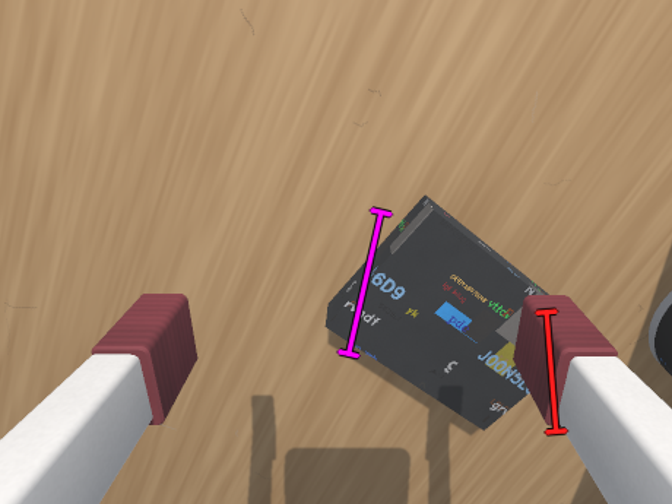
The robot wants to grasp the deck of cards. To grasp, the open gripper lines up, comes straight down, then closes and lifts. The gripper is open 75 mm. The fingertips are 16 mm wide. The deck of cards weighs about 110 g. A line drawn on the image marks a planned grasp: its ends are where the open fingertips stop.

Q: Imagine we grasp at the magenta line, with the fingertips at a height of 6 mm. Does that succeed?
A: No
